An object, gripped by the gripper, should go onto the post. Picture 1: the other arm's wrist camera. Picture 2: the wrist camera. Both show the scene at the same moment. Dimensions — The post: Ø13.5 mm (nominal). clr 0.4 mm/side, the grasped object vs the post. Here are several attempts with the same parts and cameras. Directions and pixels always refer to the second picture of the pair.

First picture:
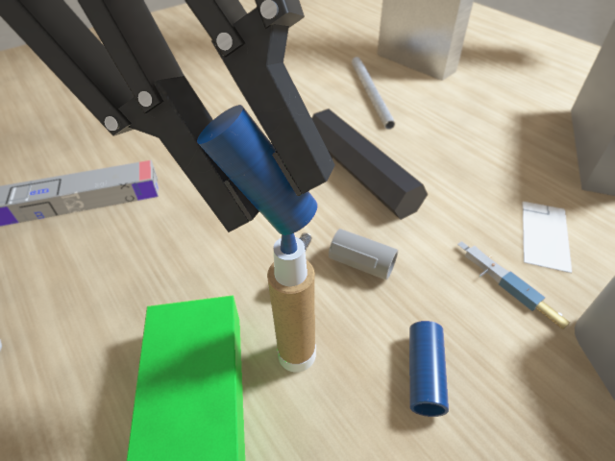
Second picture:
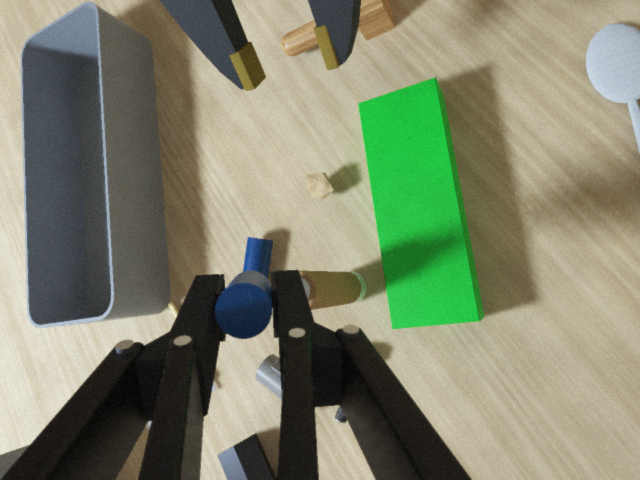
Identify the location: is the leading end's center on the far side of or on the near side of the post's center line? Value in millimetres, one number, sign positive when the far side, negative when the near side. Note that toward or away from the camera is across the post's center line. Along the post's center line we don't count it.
+3.8
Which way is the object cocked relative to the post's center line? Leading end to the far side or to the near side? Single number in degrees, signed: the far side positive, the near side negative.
+31
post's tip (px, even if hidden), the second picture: (267, 293)
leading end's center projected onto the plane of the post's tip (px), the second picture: (259, 291)

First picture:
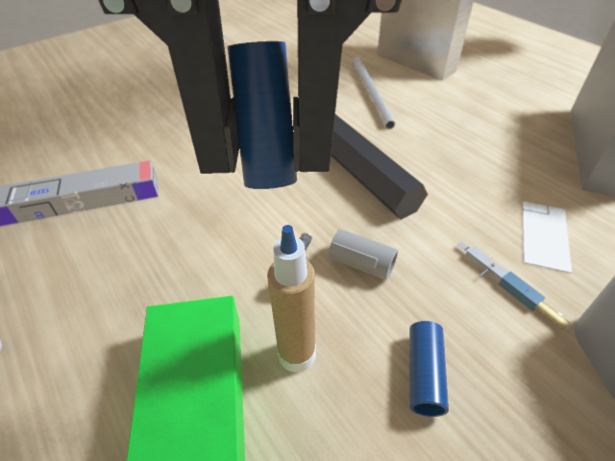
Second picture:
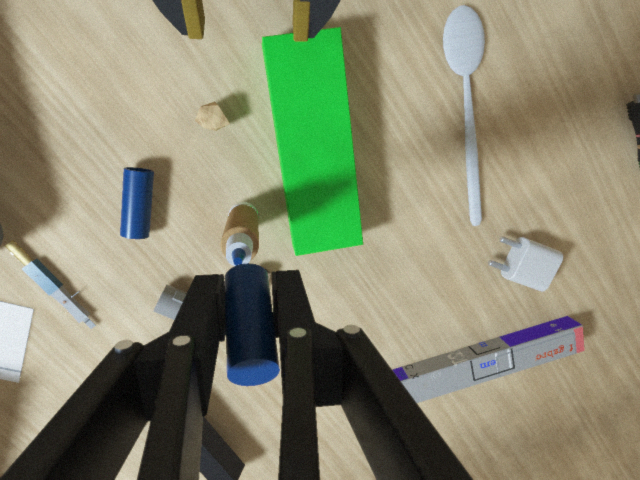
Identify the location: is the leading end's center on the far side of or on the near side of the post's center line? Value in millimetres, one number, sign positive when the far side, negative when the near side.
-0.9
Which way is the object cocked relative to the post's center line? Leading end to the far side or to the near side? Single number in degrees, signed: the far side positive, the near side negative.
-28
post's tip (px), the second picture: (237, 261)
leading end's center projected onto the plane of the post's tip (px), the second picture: (247, 260)

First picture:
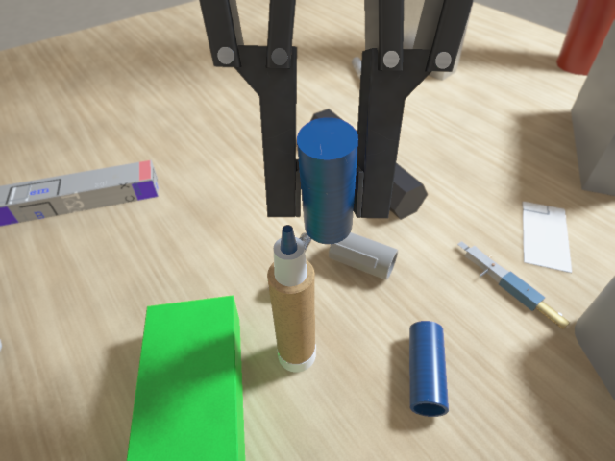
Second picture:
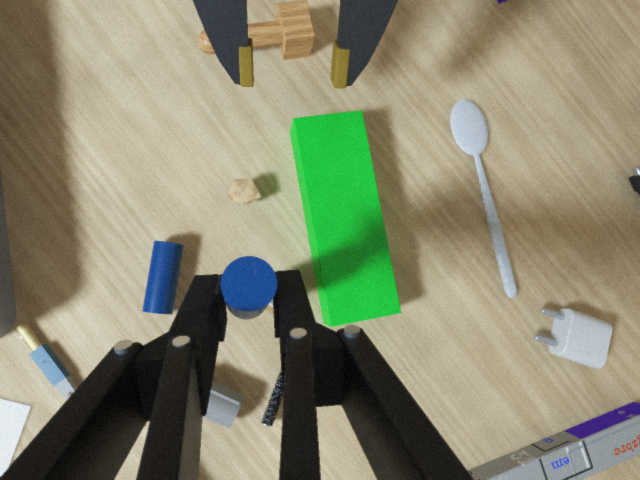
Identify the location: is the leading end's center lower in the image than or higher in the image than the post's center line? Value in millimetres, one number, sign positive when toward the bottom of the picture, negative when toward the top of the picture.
+1.0
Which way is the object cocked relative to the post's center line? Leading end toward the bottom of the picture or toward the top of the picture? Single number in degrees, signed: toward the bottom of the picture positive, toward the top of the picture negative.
+7
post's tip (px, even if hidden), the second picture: (283, 295)
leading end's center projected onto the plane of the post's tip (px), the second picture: (247, 297)
